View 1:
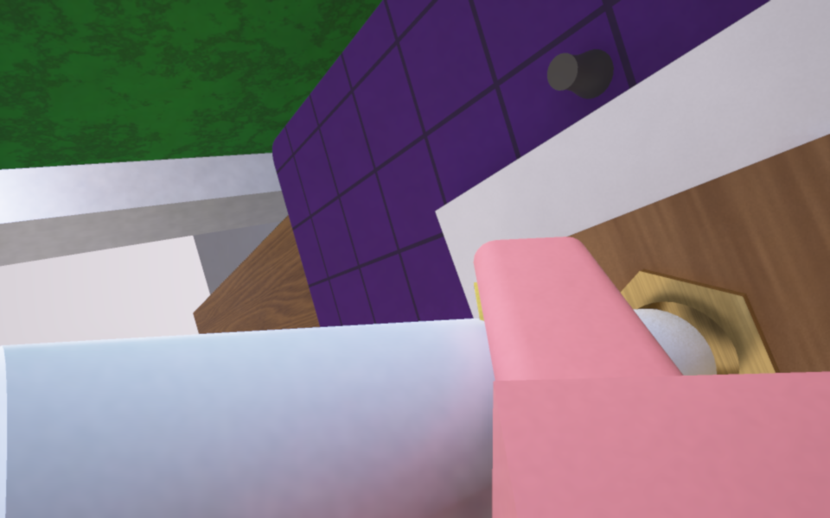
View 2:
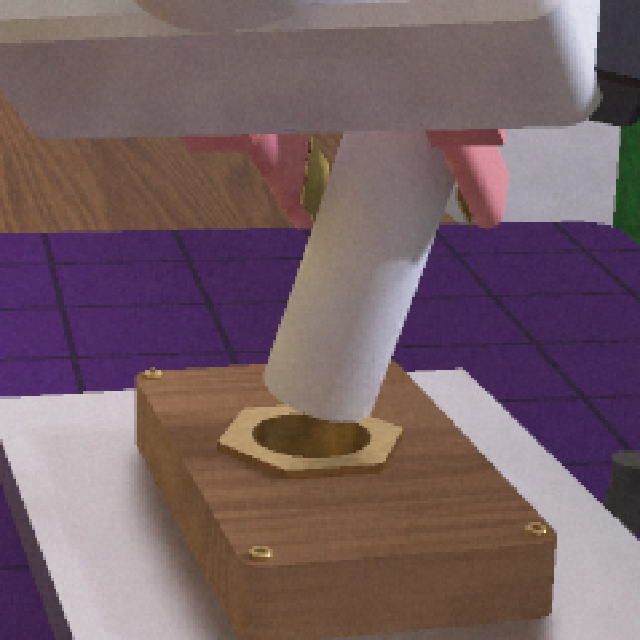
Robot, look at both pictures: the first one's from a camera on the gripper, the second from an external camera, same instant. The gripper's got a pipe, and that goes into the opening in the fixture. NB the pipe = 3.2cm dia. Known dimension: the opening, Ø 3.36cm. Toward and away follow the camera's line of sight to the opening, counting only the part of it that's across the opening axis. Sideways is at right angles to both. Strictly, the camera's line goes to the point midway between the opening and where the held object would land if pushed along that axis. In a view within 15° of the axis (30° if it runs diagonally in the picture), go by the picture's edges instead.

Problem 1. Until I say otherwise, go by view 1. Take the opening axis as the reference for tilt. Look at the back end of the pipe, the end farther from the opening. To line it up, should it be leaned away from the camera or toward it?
Away

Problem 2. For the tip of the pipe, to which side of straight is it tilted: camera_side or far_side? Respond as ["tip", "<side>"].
["tip", "far_side"]

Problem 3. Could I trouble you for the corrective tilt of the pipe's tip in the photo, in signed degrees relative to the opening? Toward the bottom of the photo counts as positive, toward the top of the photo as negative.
-5.8°

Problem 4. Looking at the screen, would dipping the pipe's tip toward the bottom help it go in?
No

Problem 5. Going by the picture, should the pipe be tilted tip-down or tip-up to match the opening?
tip-up

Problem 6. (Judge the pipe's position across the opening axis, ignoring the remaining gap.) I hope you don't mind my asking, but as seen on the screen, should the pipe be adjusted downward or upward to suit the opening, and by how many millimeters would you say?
Downward, 1.7 mm
